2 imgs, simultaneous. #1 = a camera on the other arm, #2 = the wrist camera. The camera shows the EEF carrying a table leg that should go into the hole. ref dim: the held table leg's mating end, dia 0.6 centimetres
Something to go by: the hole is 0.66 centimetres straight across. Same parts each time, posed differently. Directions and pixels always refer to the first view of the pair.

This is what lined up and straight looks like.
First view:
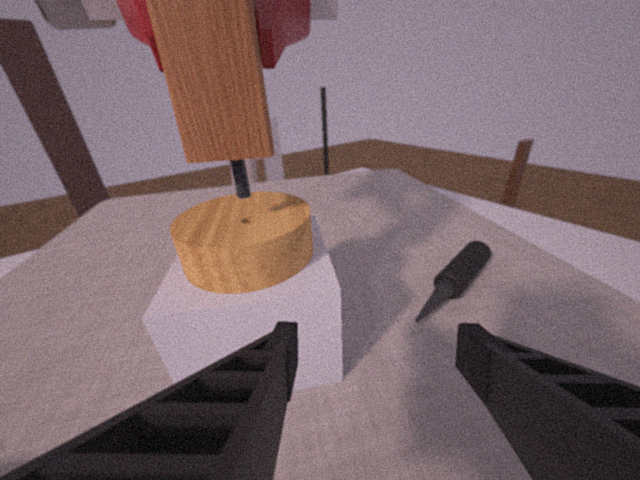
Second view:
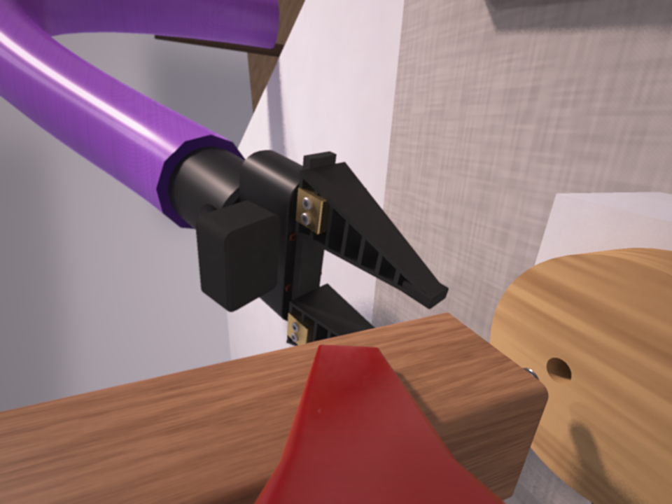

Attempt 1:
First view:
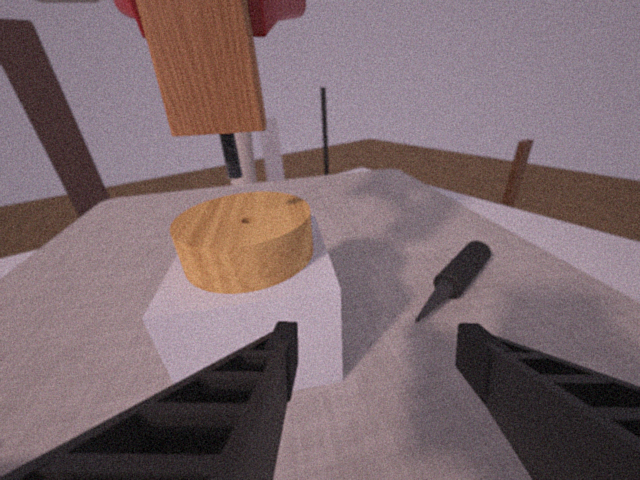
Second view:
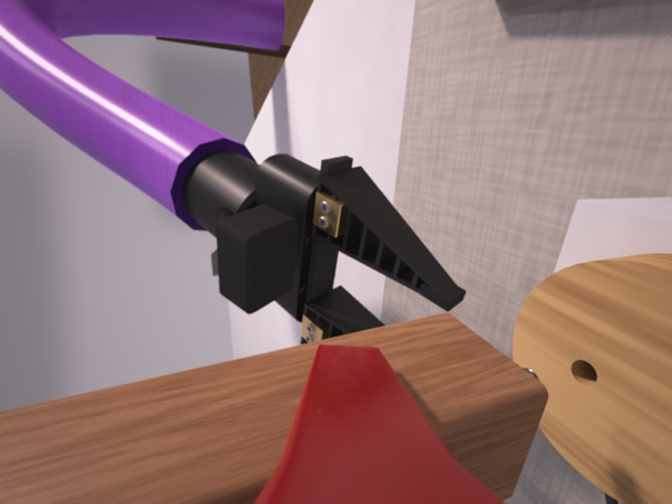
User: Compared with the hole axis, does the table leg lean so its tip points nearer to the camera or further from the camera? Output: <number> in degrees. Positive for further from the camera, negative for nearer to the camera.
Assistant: 0
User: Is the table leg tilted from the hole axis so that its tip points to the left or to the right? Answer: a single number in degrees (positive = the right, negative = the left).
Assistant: 0
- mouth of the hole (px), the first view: (248, 220)
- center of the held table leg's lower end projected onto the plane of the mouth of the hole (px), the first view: (244, 222)
